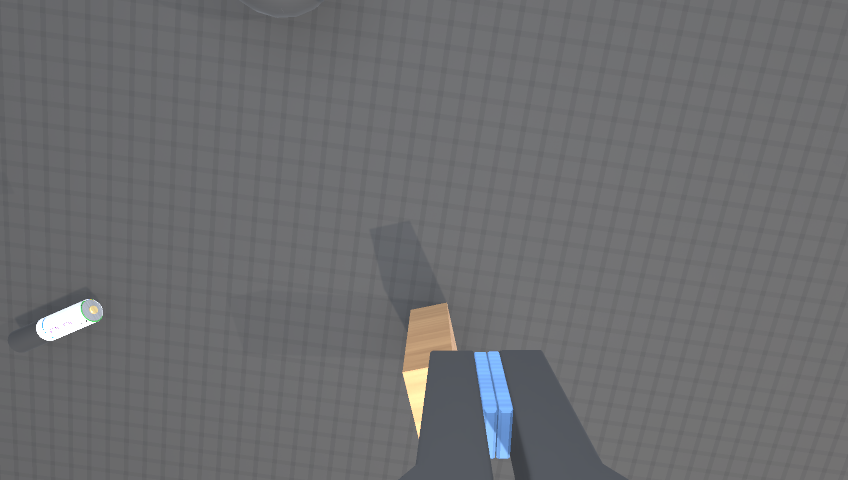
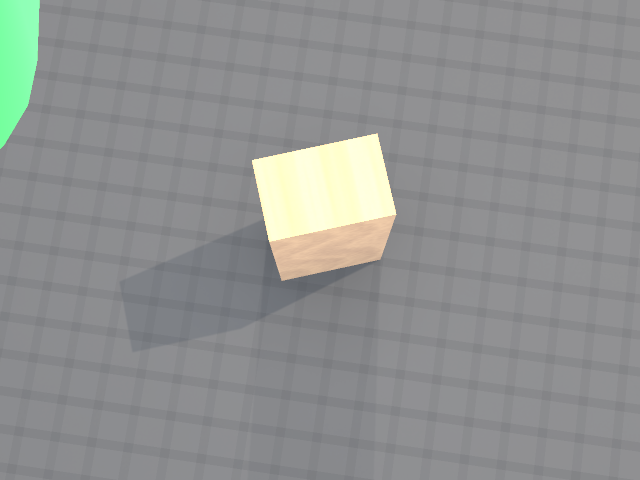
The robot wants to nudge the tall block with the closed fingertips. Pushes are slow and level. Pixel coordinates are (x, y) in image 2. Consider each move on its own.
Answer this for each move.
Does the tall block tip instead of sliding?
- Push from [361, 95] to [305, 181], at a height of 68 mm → Yes
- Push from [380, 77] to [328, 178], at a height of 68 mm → Yes
